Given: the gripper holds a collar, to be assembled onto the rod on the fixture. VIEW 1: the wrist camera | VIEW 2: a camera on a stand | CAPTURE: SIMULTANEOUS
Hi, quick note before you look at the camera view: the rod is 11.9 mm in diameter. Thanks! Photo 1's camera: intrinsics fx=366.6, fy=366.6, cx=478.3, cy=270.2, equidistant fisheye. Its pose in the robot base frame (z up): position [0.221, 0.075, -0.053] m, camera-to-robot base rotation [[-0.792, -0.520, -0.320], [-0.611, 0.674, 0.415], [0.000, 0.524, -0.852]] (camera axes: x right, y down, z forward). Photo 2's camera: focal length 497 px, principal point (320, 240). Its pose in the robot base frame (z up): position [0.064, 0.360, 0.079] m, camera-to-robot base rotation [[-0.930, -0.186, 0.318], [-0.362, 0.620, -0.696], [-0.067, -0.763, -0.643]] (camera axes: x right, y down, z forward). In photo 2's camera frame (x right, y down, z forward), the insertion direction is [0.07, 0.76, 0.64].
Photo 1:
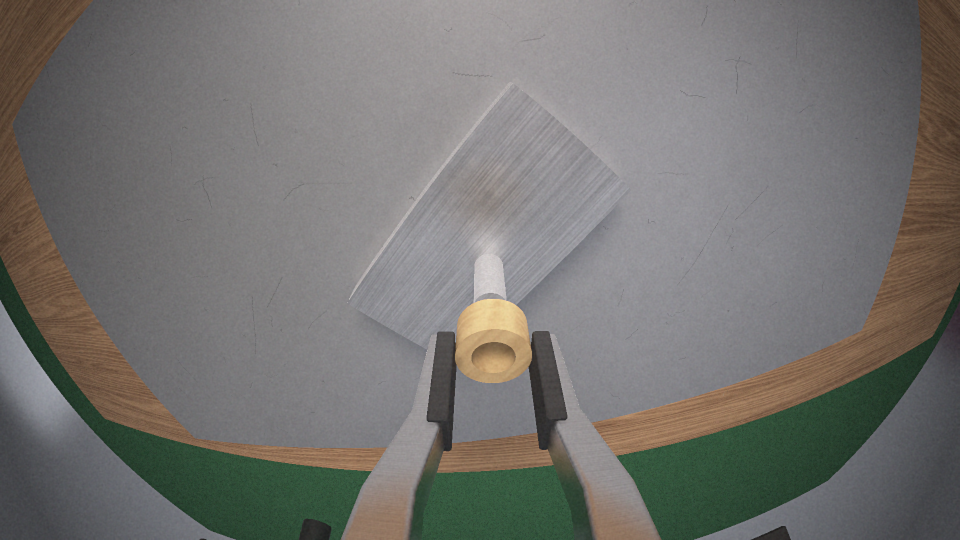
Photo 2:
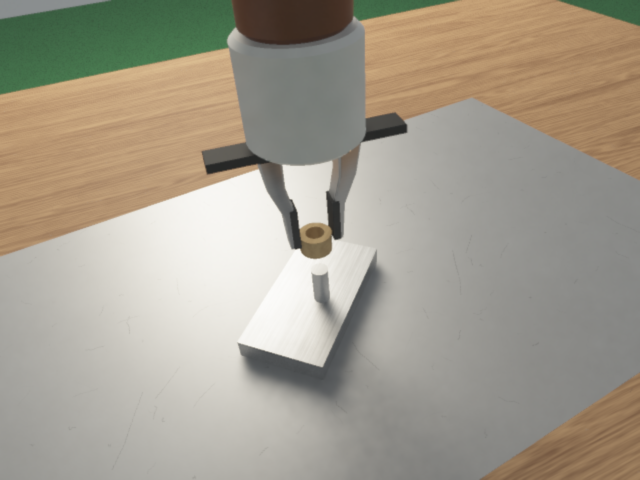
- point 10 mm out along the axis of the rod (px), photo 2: (318, 258)
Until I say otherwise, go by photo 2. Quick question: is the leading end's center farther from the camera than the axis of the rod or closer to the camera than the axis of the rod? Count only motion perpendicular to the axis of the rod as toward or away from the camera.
farther
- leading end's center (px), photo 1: (492, 326)
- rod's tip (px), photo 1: (490, 306)
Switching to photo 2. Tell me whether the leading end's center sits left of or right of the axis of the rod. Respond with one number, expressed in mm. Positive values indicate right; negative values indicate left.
-1
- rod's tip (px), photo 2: (319, 269)
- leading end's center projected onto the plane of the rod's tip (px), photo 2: (317, 265)
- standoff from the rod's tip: 15 mm
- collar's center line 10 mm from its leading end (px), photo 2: (315, 237)
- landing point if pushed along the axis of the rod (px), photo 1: (490, 297)
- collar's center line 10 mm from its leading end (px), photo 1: (493, 348)
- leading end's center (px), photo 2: (316, 248)
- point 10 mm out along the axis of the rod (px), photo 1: (491, 324)
